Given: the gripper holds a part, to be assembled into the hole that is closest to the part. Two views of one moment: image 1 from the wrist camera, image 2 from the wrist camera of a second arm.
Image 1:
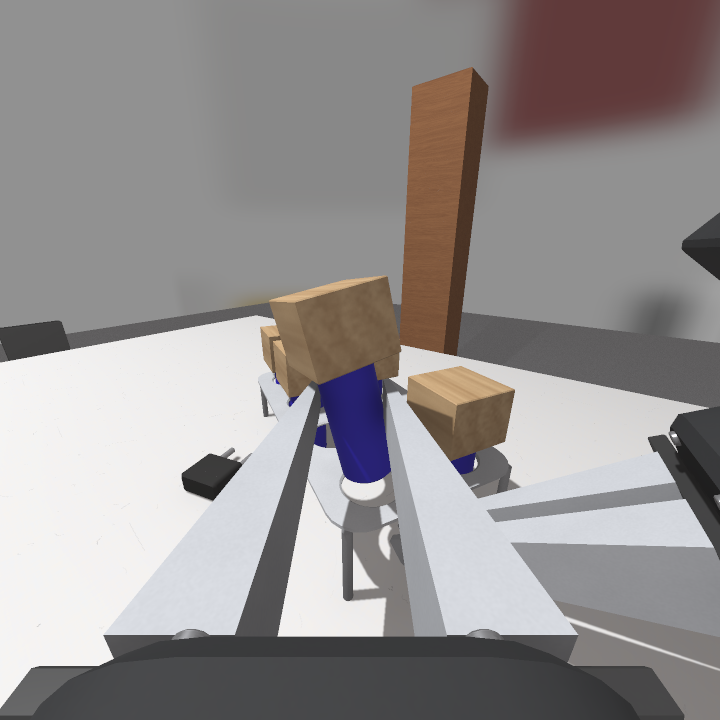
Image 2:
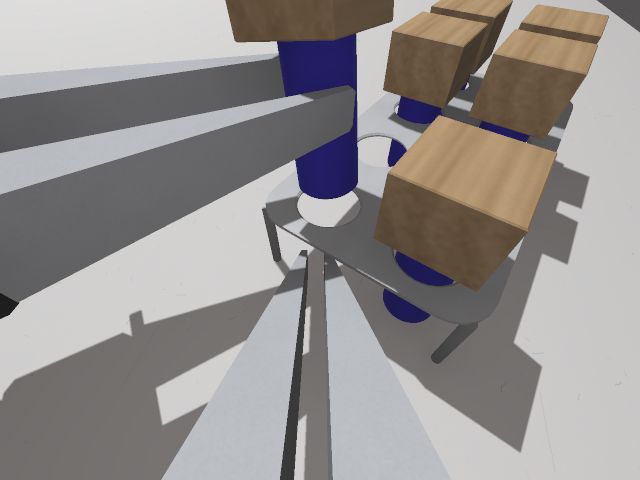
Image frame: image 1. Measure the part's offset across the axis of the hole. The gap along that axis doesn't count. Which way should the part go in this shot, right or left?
It should go right.
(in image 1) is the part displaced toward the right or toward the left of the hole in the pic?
toward the left
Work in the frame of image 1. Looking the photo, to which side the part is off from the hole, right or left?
Left
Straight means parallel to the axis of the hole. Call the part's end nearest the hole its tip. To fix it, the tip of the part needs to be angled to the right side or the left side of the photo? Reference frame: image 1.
It needs to be angled to the left side.
